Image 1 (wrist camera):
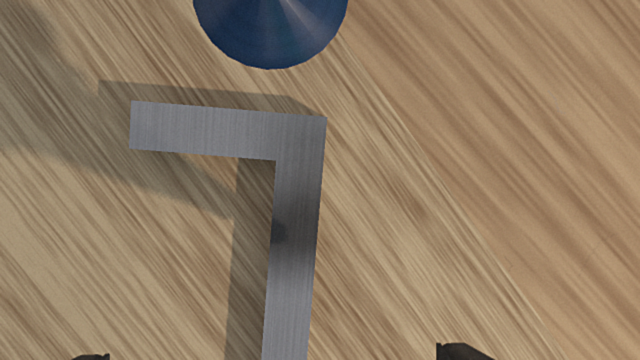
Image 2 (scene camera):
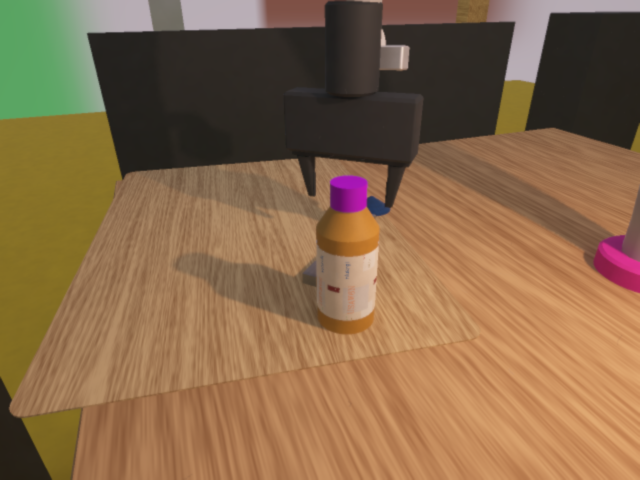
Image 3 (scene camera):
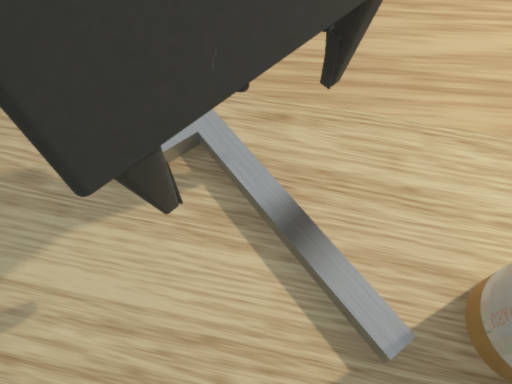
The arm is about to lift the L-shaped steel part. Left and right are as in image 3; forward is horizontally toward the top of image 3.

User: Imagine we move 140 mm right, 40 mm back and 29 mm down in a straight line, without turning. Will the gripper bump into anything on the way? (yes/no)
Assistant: yes
